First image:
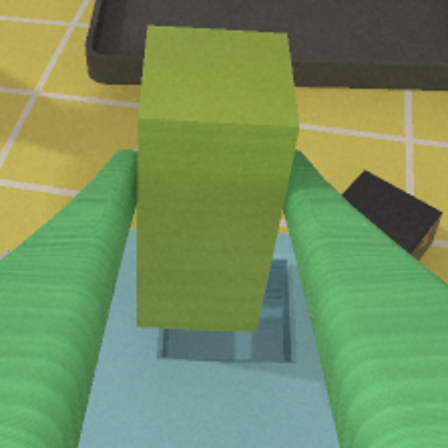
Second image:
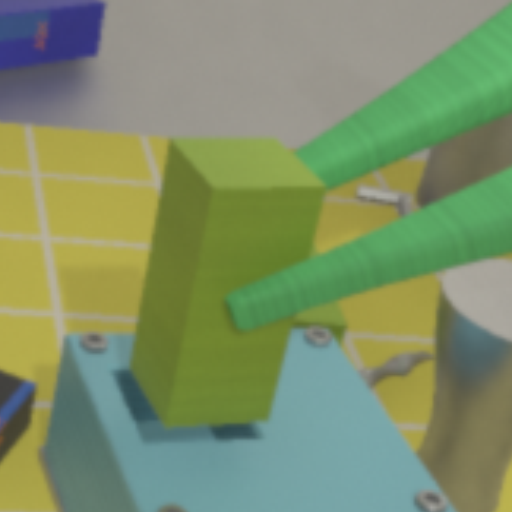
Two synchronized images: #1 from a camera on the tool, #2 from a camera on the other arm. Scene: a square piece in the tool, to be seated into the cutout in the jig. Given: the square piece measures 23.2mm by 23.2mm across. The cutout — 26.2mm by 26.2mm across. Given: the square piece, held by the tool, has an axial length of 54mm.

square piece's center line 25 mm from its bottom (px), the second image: [218, 291]
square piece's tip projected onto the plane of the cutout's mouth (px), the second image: [190, 418]

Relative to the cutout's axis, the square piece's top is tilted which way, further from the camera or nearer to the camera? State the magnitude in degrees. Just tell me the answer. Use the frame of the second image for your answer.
3° further

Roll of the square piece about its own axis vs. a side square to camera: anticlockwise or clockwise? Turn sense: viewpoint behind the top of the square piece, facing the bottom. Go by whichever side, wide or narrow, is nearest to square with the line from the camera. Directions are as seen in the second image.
anticlockwise

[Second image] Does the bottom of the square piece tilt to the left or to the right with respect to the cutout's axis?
right

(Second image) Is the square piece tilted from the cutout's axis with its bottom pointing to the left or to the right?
right
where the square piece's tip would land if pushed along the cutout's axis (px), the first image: [197, 301]
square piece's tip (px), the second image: [197, 393]
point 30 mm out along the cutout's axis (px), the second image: [212, 286]
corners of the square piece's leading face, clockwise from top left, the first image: [143, 235], [251, 240], [256, 332], [137, 327]
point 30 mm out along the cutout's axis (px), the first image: [231, 208]

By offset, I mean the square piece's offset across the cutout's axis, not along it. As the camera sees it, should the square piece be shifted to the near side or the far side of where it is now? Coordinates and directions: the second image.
the far side

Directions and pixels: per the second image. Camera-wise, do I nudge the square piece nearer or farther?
farther
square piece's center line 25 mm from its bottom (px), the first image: [205, 198]
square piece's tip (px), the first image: [197, 282]
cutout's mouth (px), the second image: [183, 400]

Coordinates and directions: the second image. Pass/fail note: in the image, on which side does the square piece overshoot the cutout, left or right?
Right

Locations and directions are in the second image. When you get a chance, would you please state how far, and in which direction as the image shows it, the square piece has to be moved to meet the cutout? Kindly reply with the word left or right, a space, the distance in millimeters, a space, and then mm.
left 2 mm
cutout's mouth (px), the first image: [227, 304]

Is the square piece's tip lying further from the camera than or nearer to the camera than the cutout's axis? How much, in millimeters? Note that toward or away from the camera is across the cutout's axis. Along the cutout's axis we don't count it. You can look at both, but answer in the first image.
1 mm further
